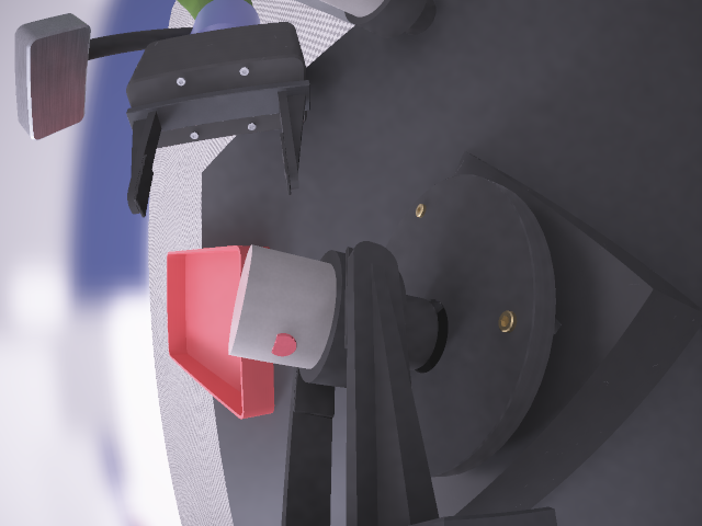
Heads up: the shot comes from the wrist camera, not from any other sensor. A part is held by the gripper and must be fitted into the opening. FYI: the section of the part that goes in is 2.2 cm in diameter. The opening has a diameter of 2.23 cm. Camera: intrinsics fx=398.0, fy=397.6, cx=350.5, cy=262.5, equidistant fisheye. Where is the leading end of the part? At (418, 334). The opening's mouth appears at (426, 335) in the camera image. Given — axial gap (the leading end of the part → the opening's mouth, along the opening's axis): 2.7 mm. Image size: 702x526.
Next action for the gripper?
It's lined up and straight, so push it straight in.
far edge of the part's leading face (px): (403, 331)
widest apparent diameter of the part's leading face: 68 px
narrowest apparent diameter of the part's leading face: 34 px
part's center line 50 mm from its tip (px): (254, 302)
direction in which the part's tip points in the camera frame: [0.92, 0.22, 0.32]
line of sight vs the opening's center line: 59 deg
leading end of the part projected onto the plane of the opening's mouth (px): (426, 335)
